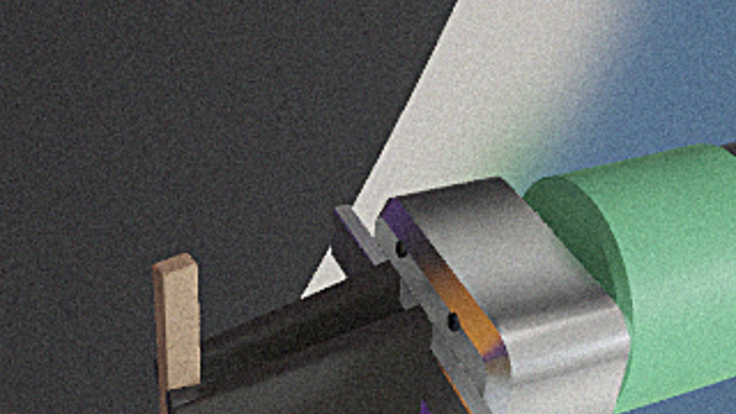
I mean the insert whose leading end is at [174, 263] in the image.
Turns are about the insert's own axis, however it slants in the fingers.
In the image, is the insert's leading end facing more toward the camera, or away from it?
toward
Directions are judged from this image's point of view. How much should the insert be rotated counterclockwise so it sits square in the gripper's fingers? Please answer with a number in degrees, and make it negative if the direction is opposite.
-12.1
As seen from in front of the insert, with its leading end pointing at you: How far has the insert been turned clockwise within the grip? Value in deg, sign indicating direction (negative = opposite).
-12.1
